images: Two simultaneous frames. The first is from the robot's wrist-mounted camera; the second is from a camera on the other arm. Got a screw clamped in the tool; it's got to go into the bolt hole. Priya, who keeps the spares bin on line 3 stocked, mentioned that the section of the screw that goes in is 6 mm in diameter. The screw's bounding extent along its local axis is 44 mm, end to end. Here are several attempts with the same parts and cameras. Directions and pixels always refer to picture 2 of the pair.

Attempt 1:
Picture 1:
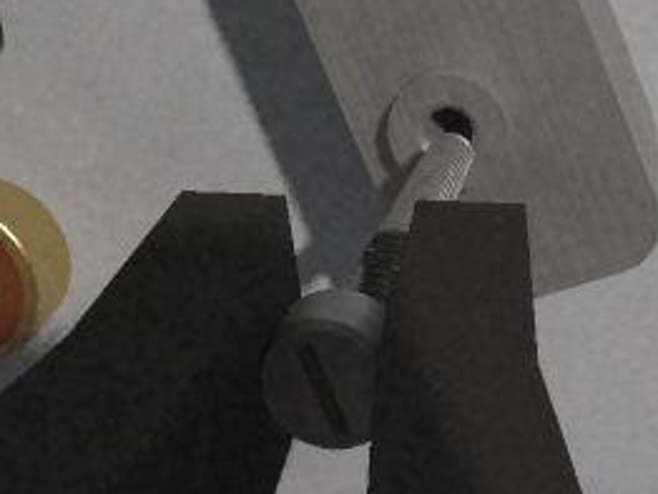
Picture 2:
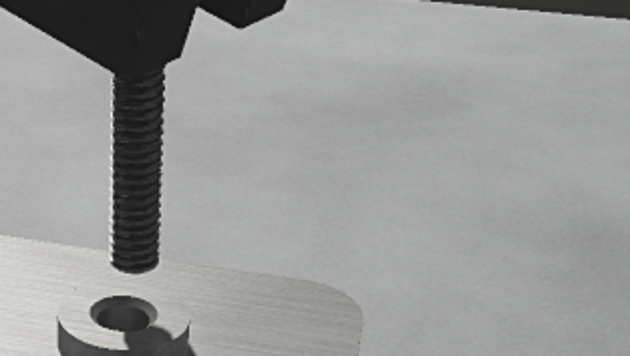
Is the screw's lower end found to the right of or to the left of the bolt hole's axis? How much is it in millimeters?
1.0 mm right

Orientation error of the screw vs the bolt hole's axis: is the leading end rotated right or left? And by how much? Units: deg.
1° right
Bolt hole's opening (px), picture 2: (123, 313)
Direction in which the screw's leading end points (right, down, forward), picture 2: [0.04, 0.84, 0.54]

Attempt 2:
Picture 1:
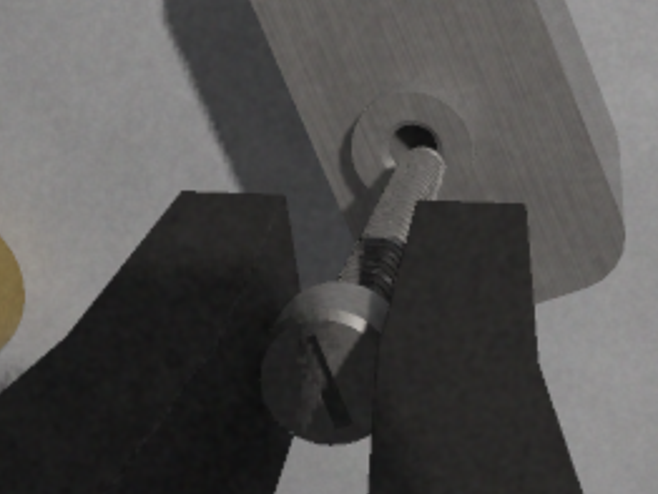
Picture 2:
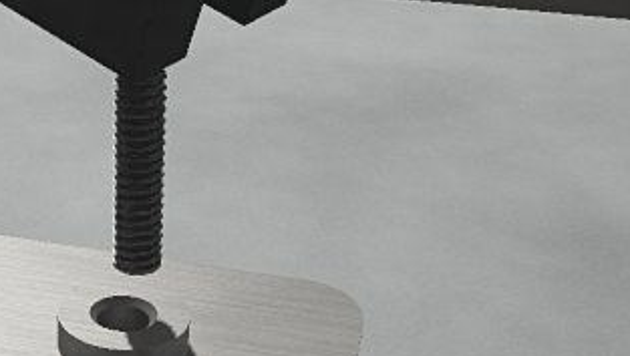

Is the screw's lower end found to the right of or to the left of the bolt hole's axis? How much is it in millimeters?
1.4 mm right

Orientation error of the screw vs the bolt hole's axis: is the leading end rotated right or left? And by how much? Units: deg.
1° right
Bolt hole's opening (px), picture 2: (123, 313)
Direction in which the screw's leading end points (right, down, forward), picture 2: [0.04, 0.87, 0.49]

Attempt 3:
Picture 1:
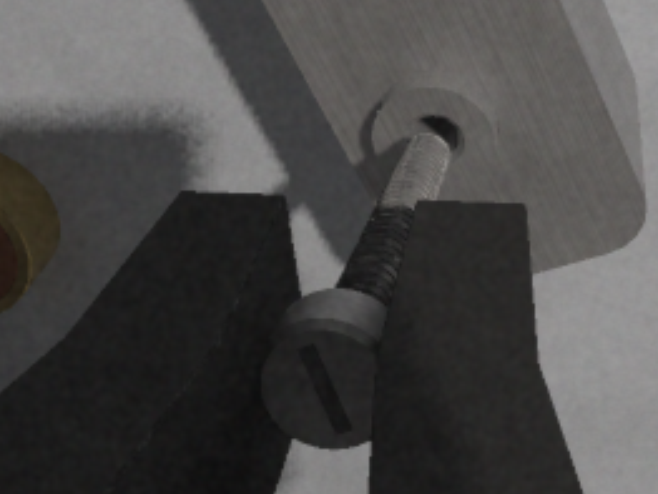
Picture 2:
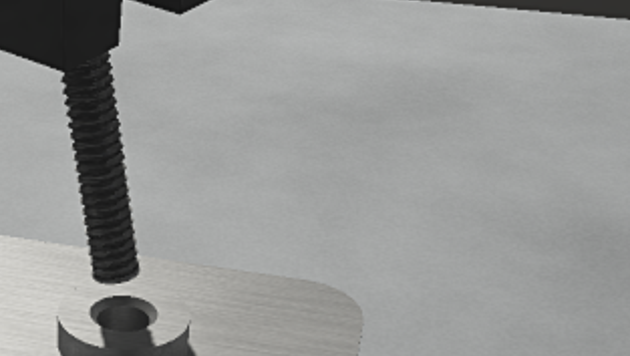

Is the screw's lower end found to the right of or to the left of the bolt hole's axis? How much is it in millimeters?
1.0 mm left

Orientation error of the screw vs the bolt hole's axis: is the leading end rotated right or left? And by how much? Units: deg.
10° right
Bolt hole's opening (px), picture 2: (123, 313)
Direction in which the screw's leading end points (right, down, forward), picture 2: [0.17, 0.90, 0.40]

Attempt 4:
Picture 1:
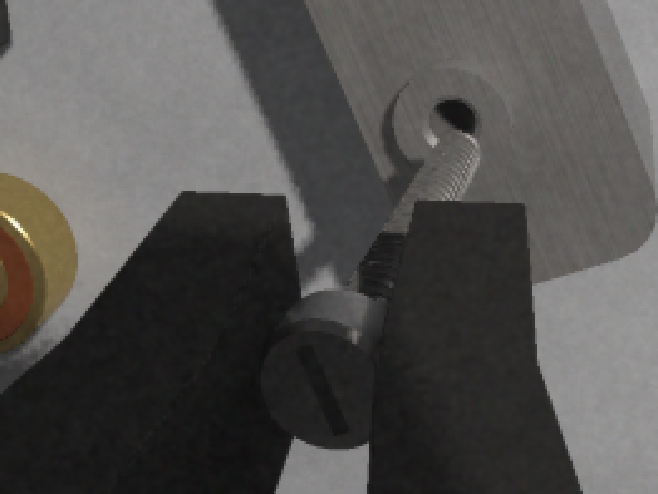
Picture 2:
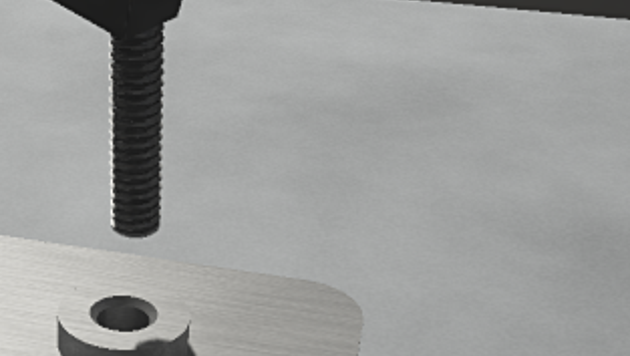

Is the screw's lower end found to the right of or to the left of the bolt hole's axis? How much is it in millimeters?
1.0 mm right

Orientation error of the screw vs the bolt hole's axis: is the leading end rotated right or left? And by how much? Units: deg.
2° right
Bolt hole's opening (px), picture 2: (123, 313)
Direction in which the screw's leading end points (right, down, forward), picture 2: [0.05, 0.82, 0.56]

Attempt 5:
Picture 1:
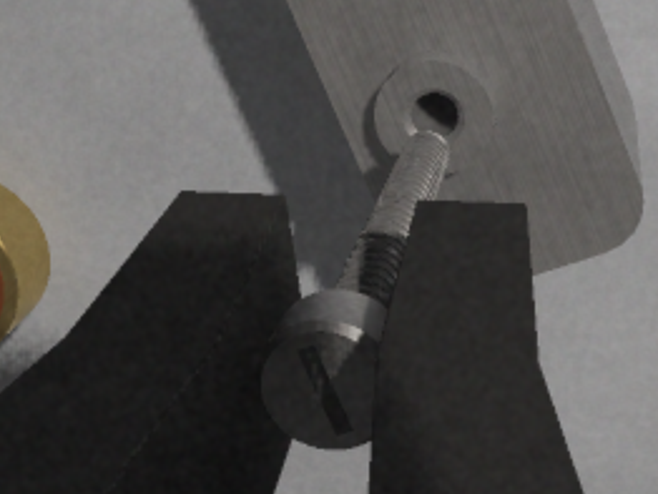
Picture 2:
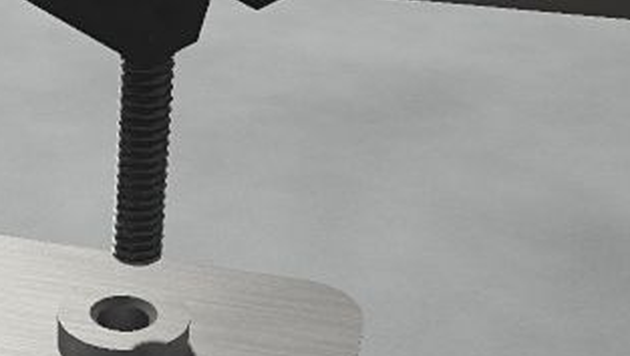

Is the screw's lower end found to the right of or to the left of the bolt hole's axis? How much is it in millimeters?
1.3 mm right

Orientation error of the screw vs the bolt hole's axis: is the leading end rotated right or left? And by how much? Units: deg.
0°
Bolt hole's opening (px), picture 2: (123, 313)
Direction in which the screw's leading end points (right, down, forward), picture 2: [0.01, 0.85, 0.52]
